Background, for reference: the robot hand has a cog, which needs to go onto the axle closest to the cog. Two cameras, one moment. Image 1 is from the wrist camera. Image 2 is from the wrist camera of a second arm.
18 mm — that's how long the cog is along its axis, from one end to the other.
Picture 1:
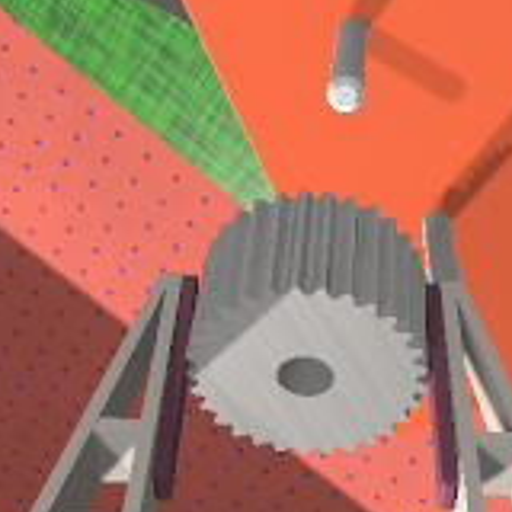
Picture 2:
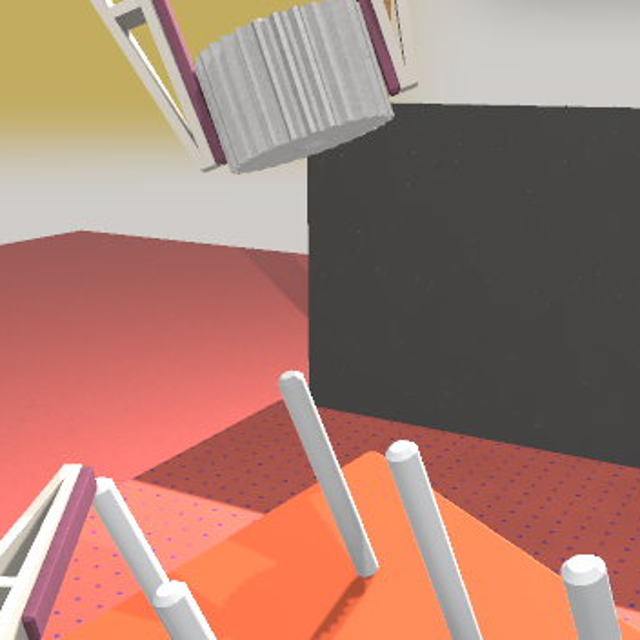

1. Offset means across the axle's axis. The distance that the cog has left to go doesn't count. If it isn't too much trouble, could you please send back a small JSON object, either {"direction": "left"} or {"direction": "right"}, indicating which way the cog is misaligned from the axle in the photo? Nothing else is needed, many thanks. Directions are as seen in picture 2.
{"direction": "right"}

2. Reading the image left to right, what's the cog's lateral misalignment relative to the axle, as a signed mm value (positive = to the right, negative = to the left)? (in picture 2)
+2.9 mm

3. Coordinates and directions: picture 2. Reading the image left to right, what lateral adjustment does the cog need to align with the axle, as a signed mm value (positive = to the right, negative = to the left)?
-2.9 mm

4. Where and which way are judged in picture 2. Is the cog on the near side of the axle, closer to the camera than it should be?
No

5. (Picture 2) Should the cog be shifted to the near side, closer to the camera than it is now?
Yes

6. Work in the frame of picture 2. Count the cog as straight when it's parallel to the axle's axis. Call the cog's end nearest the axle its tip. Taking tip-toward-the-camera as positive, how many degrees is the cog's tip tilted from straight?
19.2 degrees
